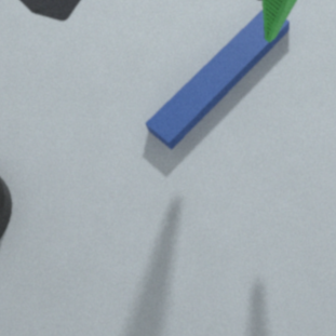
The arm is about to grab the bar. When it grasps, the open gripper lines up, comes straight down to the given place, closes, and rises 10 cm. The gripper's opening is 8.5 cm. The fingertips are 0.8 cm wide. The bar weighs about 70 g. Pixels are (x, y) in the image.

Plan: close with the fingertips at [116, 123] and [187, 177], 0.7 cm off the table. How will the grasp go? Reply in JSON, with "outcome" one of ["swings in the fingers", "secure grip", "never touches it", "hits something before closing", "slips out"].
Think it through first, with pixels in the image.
Way in: clear.
Between the pads: nothing. They close 0.9 cm to the side of it.
Answer: {"outcome": "never touches it"}
